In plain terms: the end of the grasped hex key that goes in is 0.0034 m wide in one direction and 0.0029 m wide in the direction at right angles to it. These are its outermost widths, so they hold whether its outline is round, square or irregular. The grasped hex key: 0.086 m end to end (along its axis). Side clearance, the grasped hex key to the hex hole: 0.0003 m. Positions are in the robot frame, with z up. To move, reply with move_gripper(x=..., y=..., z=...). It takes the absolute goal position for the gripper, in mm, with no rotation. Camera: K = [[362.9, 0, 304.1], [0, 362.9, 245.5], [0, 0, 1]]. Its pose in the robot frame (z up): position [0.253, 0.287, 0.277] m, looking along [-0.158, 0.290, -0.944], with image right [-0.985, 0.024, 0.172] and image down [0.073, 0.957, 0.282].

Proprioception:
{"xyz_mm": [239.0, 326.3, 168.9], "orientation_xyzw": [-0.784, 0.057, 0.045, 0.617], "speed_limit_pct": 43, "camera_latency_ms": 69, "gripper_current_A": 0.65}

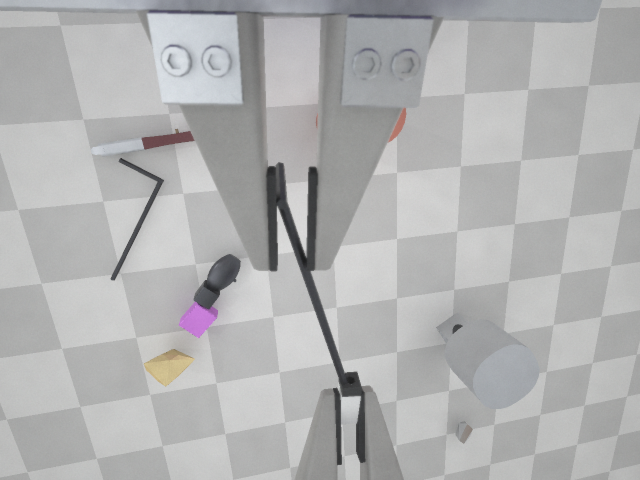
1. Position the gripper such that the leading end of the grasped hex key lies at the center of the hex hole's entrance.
move_gripper(x=235.9, y=326.6, z=167.7)
